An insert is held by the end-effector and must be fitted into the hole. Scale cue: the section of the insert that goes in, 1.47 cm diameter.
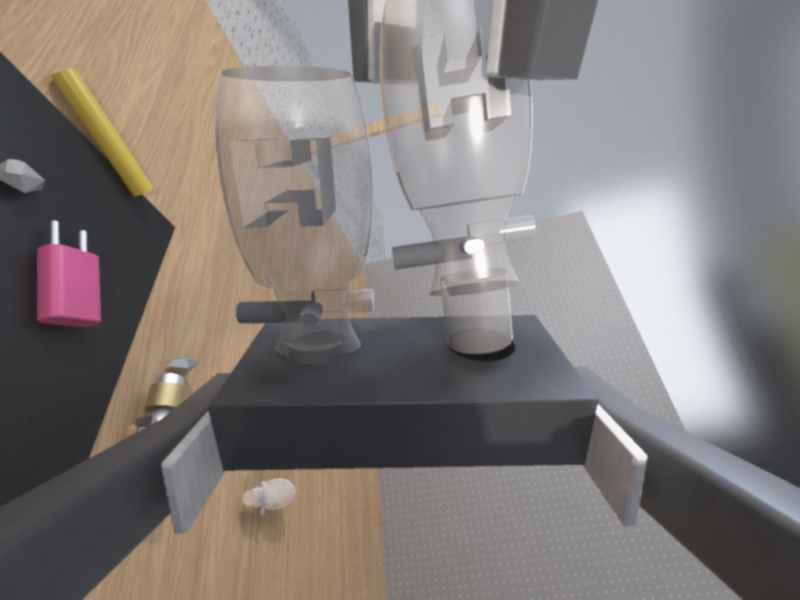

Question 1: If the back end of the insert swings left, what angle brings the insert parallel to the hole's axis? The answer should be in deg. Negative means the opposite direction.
-9

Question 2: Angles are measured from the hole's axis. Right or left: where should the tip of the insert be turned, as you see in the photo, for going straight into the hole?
left

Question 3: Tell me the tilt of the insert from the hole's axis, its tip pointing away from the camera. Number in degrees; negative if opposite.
-7

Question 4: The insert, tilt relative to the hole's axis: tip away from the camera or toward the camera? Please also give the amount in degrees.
Toward, 7 degrees

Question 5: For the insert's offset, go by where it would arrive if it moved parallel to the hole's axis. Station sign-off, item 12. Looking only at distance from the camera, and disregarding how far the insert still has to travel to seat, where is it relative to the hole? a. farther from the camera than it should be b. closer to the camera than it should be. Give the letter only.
b

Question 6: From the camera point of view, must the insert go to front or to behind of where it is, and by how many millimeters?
To behind, 1.9 mm

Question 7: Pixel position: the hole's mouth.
(480, 343)

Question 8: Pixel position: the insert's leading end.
(480, 341)

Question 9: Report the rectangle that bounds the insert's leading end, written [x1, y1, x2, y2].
[449, 331, 511, 353]

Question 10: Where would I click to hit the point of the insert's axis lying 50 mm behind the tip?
(455, 108)

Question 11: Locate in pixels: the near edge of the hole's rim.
(479, 361)

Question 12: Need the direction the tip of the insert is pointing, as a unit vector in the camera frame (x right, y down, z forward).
[0.14, 0.96, 0.24]

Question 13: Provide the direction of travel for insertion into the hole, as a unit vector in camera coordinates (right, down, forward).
[0.02, 0.92, 0.39]

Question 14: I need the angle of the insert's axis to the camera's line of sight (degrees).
69 degrees

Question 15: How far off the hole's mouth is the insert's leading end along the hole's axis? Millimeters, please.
1.6 mm

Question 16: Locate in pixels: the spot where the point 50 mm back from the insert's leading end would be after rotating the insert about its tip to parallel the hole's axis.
(496, 98)

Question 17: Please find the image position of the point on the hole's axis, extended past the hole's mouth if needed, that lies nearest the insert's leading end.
(481, 337)

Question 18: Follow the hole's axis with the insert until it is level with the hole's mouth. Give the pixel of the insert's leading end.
(479, 347)
